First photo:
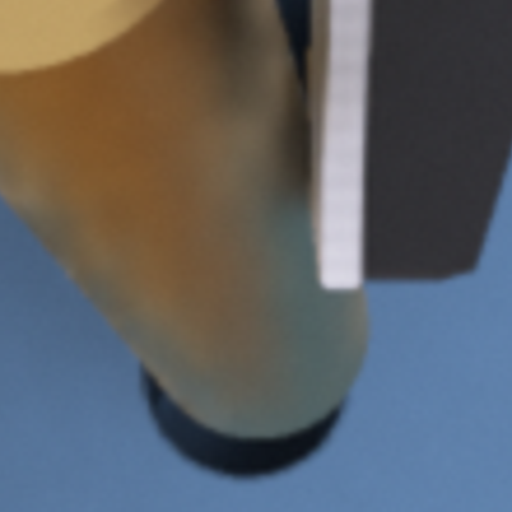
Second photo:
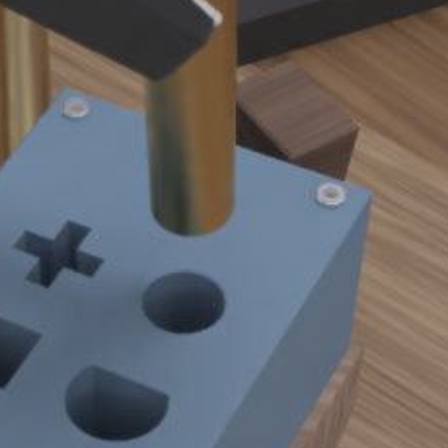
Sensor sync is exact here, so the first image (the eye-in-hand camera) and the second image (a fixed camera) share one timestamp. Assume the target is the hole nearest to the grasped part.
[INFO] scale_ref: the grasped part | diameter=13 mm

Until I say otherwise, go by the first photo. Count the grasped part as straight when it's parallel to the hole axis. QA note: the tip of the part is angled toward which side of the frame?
Right
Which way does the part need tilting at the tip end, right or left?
Left
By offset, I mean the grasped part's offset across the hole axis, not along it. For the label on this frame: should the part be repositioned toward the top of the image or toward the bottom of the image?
Top
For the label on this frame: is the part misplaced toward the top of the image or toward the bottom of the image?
Bottom
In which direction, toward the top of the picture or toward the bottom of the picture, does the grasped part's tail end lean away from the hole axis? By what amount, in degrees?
Up, 0.2°
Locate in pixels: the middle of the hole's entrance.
(246, 374)
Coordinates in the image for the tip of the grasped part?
(259, 329)
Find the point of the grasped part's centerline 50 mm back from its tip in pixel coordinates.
(144, 120)
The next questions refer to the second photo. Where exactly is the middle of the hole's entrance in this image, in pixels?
(183, 300)
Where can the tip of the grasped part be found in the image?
(192, 205)
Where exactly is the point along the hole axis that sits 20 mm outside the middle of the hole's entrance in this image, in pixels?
(186, 216)
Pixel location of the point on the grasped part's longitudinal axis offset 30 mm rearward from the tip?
(189, 76)
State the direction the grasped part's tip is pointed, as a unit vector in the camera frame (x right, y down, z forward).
[0.16, 0.50, 0.85]
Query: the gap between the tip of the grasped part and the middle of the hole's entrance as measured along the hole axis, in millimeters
22.7 mm
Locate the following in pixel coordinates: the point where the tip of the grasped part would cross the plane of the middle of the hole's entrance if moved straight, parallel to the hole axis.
(188, 302)
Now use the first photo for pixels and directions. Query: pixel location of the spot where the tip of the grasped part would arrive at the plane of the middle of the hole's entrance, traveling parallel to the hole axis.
(245, 387)
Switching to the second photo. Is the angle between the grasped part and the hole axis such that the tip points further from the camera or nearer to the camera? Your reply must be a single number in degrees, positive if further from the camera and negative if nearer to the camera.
7.3
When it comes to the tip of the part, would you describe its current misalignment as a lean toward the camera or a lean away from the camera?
Away
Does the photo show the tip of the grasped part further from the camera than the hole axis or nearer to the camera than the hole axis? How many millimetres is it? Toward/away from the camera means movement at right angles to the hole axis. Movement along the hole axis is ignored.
Nearer, 0.3 mm
